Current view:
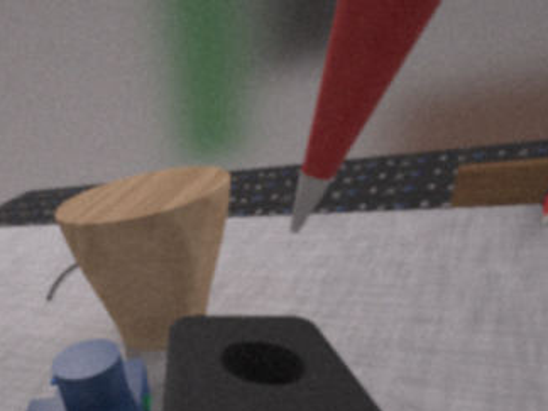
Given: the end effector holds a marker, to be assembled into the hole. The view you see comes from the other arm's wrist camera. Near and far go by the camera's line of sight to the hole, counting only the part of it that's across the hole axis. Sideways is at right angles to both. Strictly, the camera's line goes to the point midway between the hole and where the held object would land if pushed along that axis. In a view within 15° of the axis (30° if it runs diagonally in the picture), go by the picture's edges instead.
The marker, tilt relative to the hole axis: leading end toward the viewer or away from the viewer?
Away
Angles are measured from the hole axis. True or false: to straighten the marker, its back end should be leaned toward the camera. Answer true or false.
false
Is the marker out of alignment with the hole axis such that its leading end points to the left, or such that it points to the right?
Left
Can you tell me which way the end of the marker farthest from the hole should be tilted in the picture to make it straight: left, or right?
Left
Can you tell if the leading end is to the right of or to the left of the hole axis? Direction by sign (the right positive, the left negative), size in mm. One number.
0.3
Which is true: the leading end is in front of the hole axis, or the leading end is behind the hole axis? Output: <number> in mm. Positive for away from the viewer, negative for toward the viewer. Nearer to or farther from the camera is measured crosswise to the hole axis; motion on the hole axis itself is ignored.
0.2
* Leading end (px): [294, 230]
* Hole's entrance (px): [262, 361]
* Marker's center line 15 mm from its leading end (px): [335, 128]
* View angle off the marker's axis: 69 deg
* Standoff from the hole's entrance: 24.6 mm
